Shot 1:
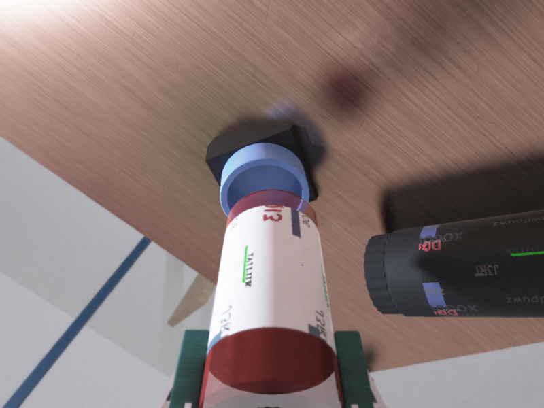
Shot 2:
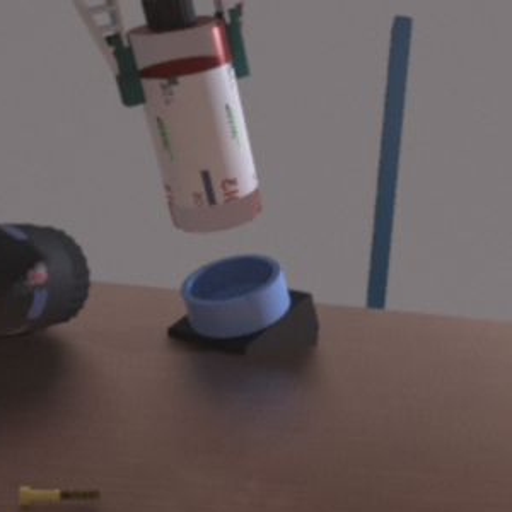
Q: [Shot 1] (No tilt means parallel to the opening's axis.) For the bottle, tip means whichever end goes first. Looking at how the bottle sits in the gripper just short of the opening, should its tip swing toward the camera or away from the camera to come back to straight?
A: Its tip should swing 3° away from the camera.
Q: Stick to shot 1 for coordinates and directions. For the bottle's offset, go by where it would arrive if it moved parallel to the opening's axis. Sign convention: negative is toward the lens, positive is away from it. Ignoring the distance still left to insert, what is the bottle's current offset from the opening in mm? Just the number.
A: -11.1
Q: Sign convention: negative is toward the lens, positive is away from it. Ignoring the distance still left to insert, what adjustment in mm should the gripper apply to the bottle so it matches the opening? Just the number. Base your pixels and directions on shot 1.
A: 11.1
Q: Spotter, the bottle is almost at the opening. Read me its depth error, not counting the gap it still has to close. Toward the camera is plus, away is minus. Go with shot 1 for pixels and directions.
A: +11.1 mm
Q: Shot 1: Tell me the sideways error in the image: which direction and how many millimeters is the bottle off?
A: Right, 2.4 mm
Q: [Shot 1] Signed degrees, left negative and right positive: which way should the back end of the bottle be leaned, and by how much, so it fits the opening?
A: +4°
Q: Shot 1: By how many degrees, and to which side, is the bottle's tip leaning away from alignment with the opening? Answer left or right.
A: 4 degrees, right
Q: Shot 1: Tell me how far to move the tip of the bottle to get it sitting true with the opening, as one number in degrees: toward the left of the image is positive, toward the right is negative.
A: 4°
